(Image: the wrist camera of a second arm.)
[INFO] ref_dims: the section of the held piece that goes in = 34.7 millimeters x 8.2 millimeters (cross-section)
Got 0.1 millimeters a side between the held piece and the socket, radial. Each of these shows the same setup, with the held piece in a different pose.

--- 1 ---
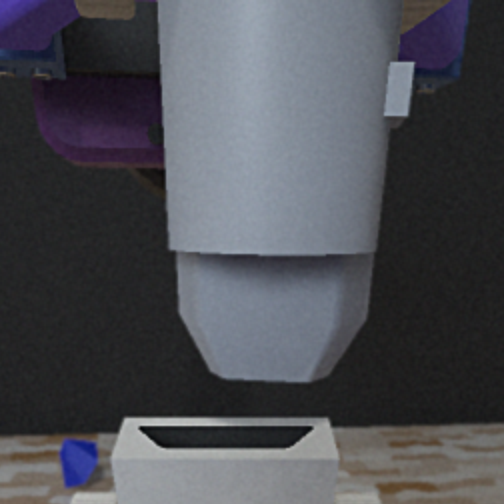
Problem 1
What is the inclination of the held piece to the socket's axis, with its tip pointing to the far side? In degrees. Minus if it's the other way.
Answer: -9.0

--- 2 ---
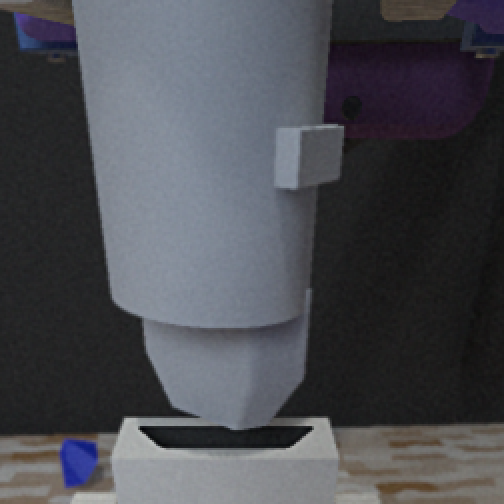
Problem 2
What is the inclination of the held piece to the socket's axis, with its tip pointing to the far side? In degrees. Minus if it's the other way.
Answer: 0.5

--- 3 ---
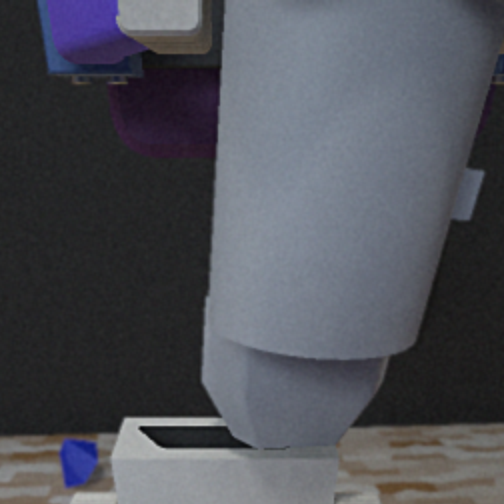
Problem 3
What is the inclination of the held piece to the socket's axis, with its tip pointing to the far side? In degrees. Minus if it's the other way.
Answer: -0.4
